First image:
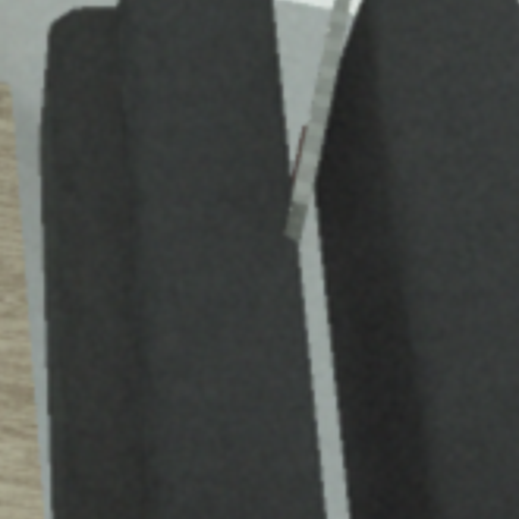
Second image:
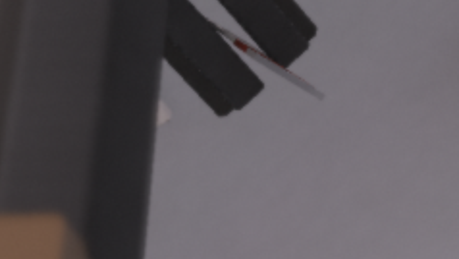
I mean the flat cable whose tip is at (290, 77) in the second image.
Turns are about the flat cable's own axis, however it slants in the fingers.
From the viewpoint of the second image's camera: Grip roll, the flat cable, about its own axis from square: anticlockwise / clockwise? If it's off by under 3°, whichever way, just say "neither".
anticlockwise
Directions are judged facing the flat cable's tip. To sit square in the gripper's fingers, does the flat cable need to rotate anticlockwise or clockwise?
clockwise
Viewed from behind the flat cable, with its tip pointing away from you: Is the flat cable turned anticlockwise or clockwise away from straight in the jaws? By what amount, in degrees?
15° clockwise
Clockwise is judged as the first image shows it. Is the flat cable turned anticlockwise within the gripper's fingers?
no
